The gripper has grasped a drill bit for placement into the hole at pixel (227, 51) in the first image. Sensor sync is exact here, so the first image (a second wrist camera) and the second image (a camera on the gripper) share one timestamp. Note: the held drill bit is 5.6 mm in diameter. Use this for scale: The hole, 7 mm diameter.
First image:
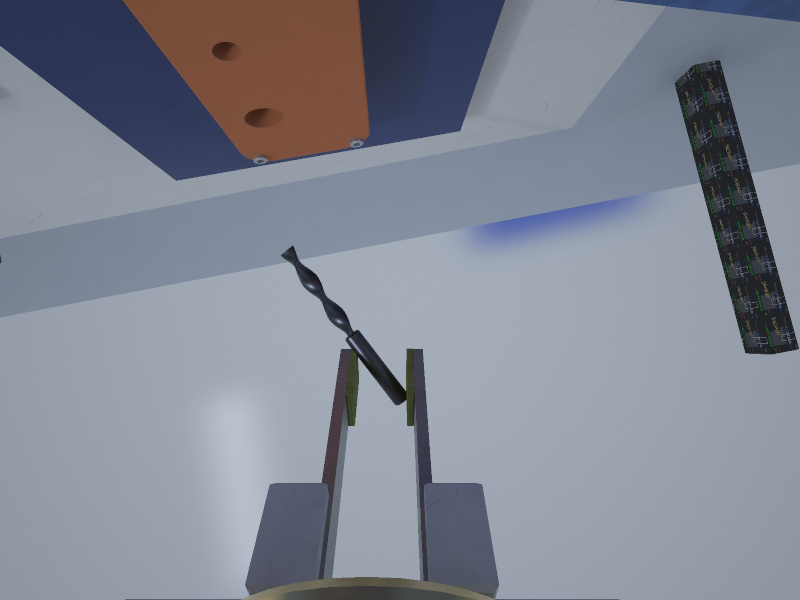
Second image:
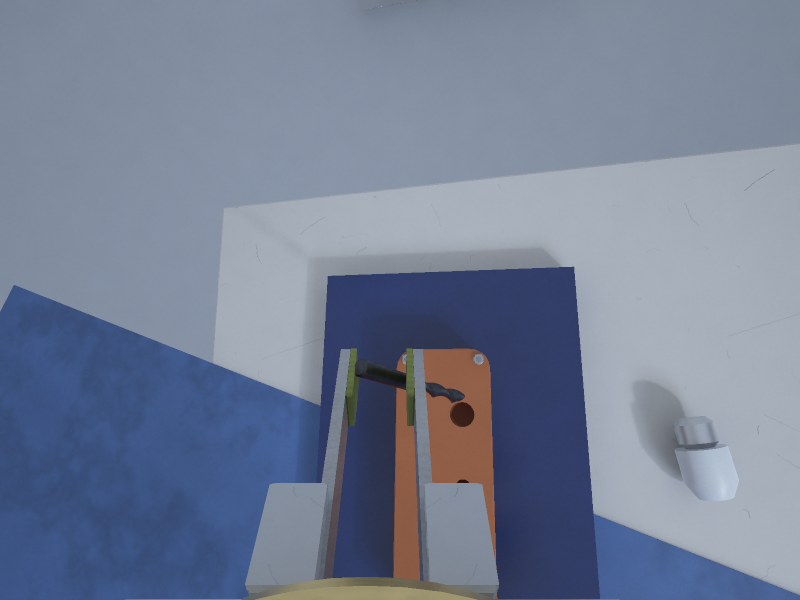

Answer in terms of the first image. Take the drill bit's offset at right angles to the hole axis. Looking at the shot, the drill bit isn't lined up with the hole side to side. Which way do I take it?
Left

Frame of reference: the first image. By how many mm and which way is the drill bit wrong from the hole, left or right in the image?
7.1 mm right

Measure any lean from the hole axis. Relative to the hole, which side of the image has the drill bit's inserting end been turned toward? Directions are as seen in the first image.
Left

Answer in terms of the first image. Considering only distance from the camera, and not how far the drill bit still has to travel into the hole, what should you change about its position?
Move it closer to the camera

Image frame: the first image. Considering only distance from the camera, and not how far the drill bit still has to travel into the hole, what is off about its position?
It is too far from the camera

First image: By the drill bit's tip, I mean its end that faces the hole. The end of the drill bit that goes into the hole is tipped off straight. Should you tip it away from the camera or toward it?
away
